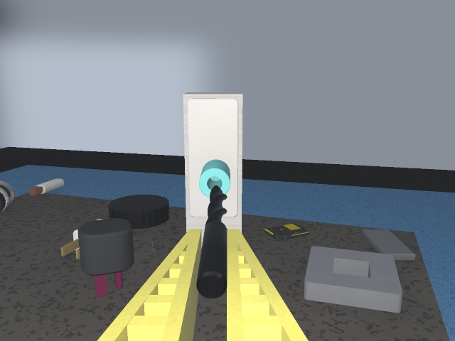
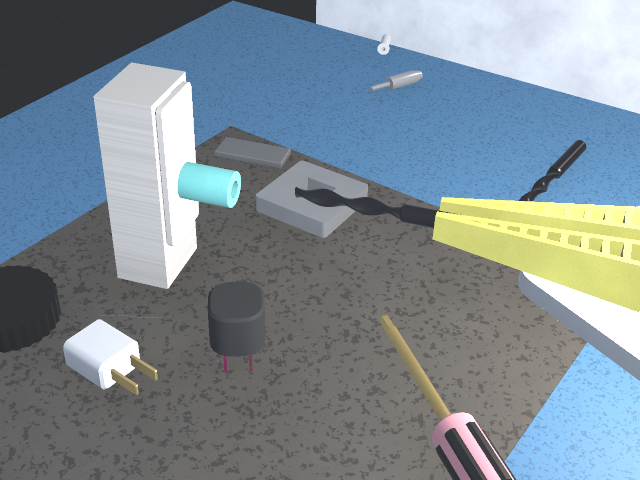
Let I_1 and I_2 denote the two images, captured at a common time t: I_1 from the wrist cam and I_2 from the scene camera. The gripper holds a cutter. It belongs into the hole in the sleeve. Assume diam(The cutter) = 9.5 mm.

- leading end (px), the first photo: x=218, y=192
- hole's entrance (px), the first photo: x=214, y=183
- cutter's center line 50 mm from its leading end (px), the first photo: x=216, y=224
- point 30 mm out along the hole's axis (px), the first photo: x=212, y=197
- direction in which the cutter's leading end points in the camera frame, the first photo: [0.00, -0.23, 0.97]
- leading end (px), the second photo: x=296, y=192
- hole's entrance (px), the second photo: x=234, y=189
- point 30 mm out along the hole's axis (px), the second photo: x=287, y=200
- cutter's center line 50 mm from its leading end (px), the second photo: x=388, y=210
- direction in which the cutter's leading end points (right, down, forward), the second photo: [-0.96, -0.20, 0.22]
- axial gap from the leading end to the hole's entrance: 33.9 mm
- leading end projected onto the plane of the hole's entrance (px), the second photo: x=236, y=180
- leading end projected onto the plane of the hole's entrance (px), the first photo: x=220, y=178

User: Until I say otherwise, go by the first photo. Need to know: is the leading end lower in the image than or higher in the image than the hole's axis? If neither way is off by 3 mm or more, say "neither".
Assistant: higher

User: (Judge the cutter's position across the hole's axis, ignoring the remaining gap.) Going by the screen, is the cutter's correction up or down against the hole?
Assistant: The correction is down on the screen.

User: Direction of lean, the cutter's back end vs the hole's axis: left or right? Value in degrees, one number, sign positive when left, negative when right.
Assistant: -0.2
